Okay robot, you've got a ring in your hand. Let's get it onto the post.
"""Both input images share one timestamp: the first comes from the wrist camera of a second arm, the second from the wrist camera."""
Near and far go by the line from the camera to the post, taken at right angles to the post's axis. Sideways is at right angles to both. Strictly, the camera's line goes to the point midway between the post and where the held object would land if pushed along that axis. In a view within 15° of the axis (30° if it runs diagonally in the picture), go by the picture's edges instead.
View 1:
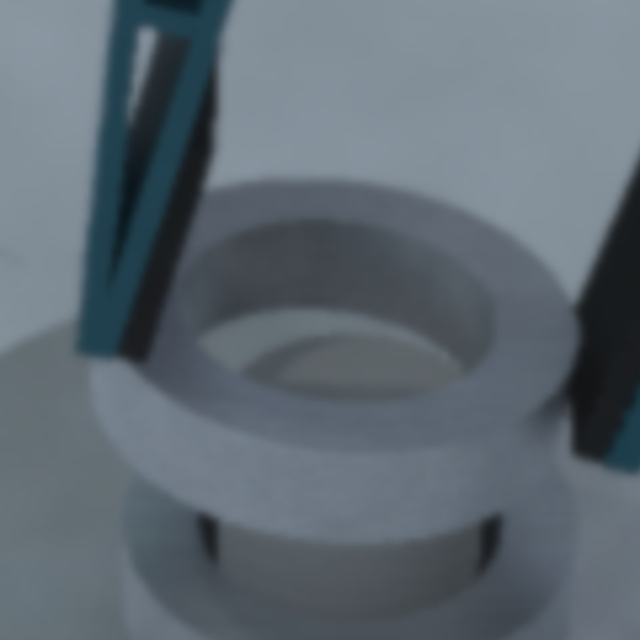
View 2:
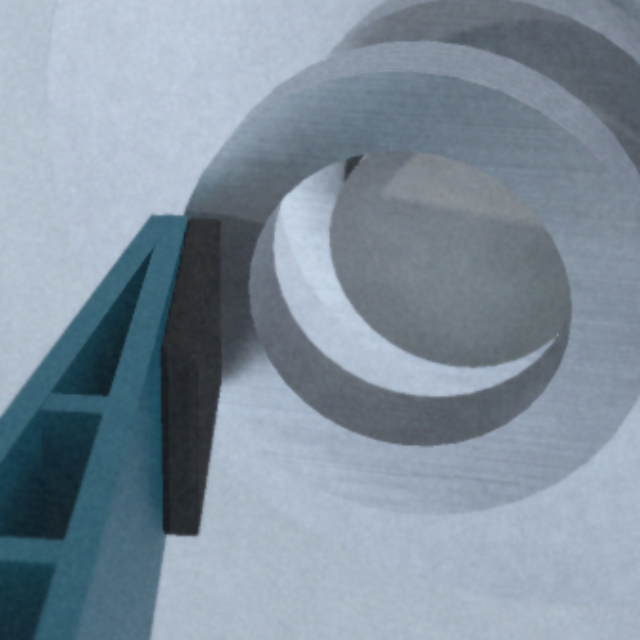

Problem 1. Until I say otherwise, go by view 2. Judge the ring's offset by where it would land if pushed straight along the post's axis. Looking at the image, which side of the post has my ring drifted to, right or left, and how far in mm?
Left, 2 mm

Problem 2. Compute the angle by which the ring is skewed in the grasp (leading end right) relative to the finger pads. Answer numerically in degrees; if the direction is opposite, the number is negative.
10

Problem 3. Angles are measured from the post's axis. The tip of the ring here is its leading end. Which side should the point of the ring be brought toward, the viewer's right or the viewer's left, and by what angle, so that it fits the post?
The viewer's right, 3°

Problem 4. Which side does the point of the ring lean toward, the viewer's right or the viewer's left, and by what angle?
The viewer's left, 3°

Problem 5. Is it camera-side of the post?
No.

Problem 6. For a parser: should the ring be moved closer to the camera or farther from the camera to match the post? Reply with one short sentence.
It should be moved closer to the camera.

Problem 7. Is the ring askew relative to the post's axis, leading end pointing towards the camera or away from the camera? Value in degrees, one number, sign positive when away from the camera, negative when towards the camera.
4
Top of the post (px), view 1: (353, 415)
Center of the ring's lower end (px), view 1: (325, 399)
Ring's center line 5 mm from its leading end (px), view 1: (333, 340)
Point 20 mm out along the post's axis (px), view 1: (362, 179)
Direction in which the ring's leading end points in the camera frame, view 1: [-0.05, 0.78, 0.62]
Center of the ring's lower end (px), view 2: (422, 259)
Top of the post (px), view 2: (454, 252)
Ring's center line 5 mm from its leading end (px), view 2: (411, 287)
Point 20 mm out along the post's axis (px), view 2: (385, 383)
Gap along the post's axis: 2 mm
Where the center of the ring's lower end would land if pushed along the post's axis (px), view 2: (427, 250)
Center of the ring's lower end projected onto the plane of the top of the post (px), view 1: (325, 417)

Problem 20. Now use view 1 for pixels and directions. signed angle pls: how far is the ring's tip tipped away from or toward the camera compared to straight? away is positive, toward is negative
-3°
